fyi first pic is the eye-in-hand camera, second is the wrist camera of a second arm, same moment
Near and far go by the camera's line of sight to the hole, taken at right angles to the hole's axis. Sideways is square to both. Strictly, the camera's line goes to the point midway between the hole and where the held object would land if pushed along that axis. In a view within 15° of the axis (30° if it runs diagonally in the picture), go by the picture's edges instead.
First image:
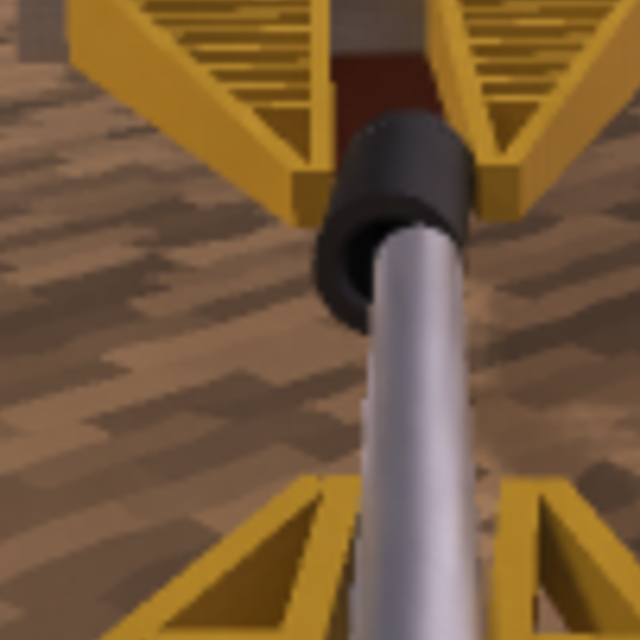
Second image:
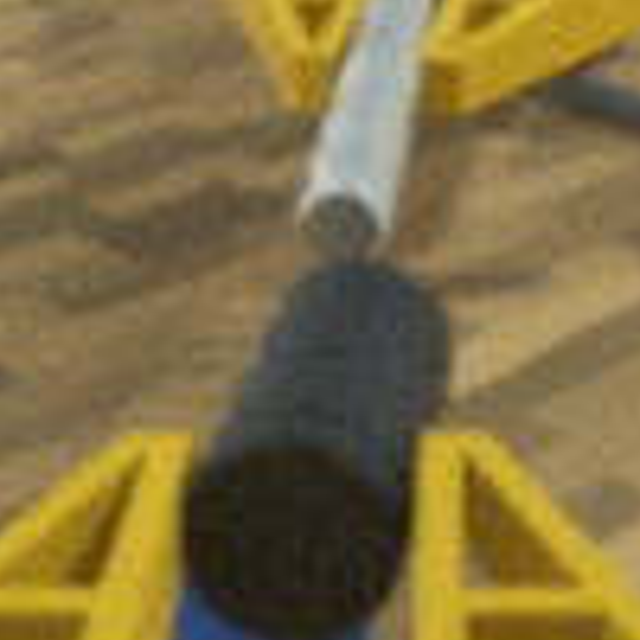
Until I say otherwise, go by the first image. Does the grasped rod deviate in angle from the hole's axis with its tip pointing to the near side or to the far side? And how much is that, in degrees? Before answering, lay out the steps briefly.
Tip at (418, 266)
50 mm back along its center line: (417, 544)
If it were straight, that would be at (366, 568)
The difference has a component of 31.3 px to the near side
At about 16.63 px/mm, that's 31.3 / 16.63 = 1.9 mm
Its rear end leans asin(1.9 / 50) = 2° that way, so its tip points to the far side
Answer: Far side, 2°

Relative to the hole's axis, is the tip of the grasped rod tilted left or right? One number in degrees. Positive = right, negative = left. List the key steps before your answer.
Tip at (418, 266)
50 mm back along its center line: (417, 544)
If it were straight, that would be at (366, 568)
The difference has a component of 46.0 px right
At about 17.74 px/mm, that's 46.0 / 17.74 = 2.6 mm
Its rear end leans asin(2.6 / 50) = 3° that way, so its tip points left
Answer: -3

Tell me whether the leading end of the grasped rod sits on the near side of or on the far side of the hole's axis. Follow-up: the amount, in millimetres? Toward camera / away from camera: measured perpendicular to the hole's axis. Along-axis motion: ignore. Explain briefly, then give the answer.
The first image: tip at (418, 266), hole at (388, 266)
The second image: tip at (340, 229), hole at (361, 348)
Let g be the gap along the axis, d the offset away from the first image's camera, and s the offset to the right in the first image
s ≈ 2.4 mm
In the first image it looks -0.5 mm out along the axis: 0.34 g + 0.94 d - 0.02 s = -0.5
In the second image it looks 7.6 mm out along the axis: 0.42 g - 0.78 d - 0.46 s = 7.6
Solving: g = 11.9 mm, d = -4.8 mm
Answer: Near side, 4.8 mm
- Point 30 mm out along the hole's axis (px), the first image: (358, 408)
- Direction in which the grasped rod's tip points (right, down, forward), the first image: [-0.06, -0.13, 0.99]
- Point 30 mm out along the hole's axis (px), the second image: (415, 201)
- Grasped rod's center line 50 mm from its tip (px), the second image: (392, 36)
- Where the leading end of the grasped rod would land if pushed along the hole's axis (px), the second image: (313, 289)
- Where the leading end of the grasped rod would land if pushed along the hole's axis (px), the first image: (426, 219)

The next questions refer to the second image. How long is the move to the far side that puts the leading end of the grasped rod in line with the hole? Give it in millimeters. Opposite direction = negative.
2.7
